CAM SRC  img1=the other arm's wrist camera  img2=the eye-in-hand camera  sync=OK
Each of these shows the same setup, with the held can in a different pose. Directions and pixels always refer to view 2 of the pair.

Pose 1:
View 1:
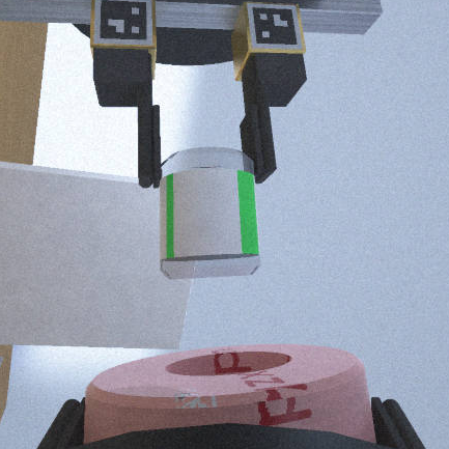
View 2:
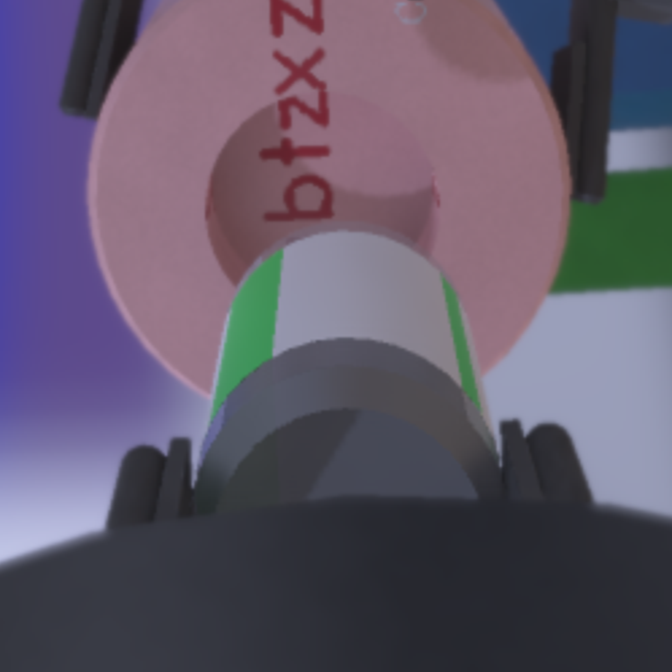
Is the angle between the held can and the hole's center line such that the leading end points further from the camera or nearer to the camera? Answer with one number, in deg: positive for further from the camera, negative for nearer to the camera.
0.5
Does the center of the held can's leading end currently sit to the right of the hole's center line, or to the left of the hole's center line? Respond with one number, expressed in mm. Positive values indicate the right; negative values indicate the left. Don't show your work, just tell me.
2.2
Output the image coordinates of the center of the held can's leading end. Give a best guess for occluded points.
[346, 334]
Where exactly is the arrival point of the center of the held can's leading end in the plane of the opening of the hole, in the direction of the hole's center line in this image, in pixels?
[343, 251]

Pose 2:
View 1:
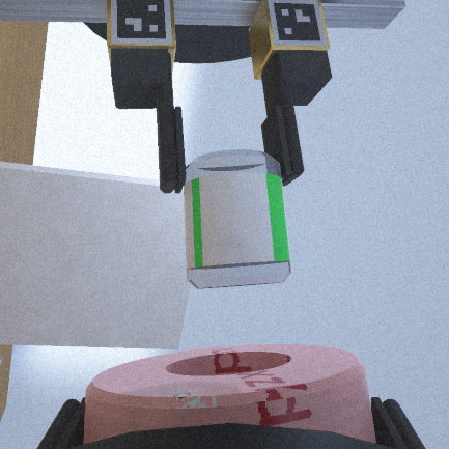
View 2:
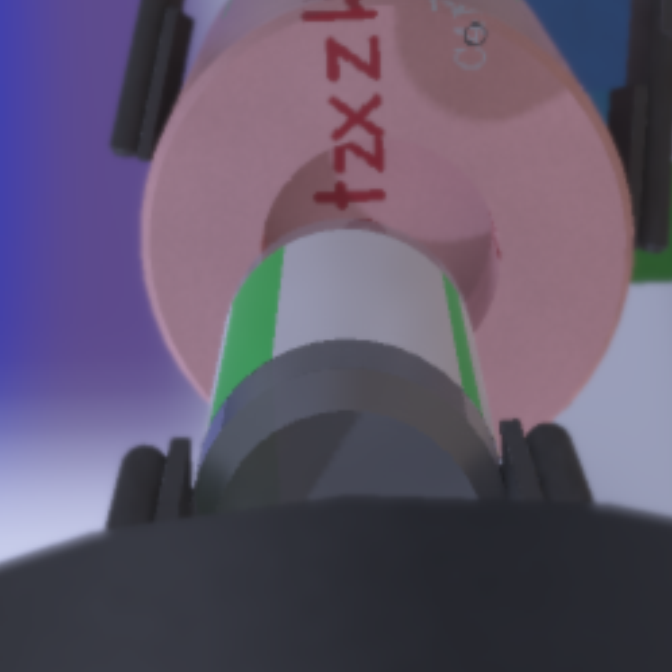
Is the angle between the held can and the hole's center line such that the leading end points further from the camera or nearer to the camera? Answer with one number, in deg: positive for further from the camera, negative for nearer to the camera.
0.3
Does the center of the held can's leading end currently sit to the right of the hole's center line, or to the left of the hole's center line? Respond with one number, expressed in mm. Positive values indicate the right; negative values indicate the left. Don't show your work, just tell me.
-3.7
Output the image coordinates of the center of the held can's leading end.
[348, 331]
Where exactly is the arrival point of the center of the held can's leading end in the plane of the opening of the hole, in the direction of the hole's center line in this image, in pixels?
[347, 257]
